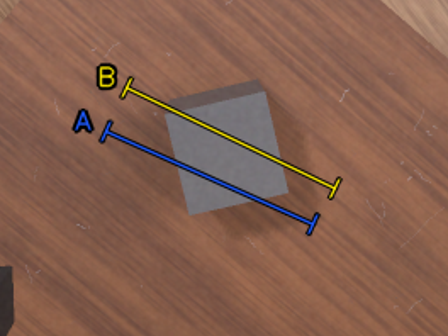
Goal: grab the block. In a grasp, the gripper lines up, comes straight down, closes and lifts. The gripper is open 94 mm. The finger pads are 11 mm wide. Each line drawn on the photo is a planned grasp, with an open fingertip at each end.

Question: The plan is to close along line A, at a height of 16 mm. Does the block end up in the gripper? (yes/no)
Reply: no
